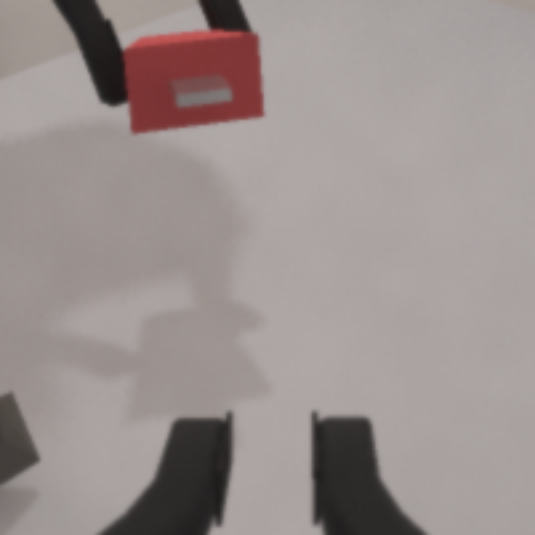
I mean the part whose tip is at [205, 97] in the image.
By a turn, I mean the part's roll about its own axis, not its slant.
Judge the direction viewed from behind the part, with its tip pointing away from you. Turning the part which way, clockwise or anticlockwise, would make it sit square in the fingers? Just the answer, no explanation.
Clockwise
